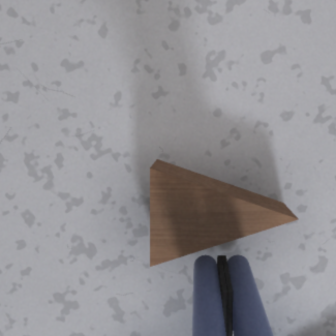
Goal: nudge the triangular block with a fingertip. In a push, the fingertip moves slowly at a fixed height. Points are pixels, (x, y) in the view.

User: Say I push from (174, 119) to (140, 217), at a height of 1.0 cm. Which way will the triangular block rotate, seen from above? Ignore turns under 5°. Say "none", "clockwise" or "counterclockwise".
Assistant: counterclockwise
